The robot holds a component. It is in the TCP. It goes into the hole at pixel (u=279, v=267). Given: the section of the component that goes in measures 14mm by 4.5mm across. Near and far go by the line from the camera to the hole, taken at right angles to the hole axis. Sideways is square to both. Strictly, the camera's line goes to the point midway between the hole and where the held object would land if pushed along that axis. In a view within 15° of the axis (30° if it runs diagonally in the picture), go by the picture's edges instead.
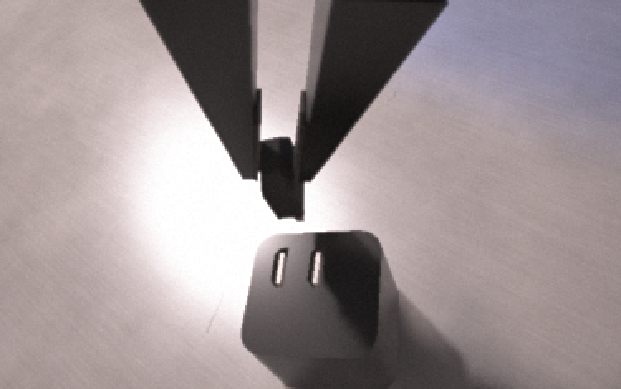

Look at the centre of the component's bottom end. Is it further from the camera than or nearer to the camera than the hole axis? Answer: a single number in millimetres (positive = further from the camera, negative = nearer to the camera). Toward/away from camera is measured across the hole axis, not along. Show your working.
Bottom at (298, 204), hole at (279, 267)
Gap along the axis ≈ 9.8 mm
Pushed straight in, it lands at (306, 219)
Its miss has a component of 26.2 px further from the camera
Scale that way ≈ 2.45 px/mm
Offset = 26.2 / 2.45 = 10.7 mm
Answer: +10.7
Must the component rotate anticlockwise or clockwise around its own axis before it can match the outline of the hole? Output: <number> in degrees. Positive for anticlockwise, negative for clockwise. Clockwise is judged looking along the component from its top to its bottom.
-7
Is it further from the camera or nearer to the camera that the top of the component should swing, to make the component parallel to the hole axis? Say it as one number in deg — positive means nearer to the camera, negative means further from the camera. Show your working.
Bottom at (298, 204)
30 mm back along its center line: (270, 156)
If it were straight, that would be at (269, 151)
The difference has a component of 4.4 px nearer to the camera
At about 2.53 px/mm, that's 4.4 / 2.53 = 1.7 mm
Its top leans asin(1.7 / 30) = 3° that way, so its bottom points further from the camera
Answer: -3
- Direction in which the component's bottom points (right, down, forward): [0.30, 0.49, 0.82]
